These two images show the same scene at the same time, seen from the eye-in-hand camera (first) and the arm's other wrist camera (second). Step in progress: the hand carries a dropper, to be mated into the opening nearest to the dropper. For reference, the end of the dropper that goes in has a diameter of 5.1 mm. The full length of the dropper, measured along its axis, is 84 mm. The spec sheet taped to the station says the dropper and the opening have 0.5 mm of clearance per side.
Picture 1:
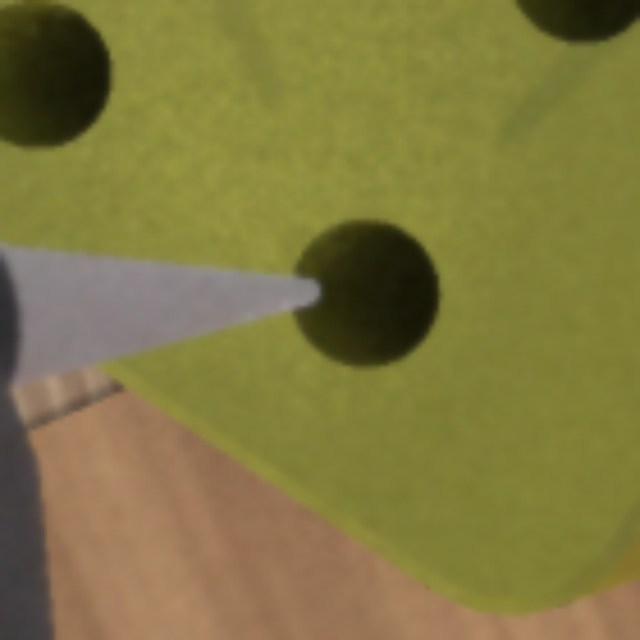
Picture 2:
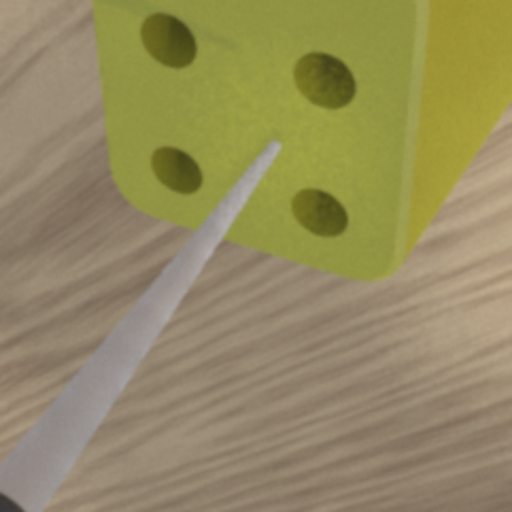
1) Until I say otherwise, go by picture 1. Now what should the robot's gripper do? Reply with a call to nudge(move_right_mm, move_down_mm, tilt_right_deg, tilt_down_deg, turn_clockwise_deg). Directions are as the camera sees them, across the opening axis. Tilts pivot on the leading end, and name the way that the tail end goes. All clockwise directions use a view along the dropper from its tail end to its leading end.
nudge(0.0, 0.0, -1, -2, 0)
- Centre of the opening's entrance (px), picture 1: x=365, y=293
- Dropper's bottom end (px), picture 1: x=306, y=291
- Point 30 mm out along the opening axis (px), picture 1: x=142, y=286
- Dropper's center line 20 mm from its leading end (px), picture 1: x=158, y=303
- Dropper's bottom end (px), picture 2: x=275, y=145
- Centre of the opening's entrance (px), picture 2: x=324, y=81
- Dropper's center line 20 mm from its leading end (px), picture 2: x=166, y=293
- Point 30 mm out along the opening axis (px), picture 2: x=159, y=302
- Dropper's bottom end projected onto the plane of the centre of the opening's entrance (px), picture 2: x=324, y=80
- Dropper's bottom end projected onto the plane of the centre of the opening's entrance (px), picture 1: x=366, y=293
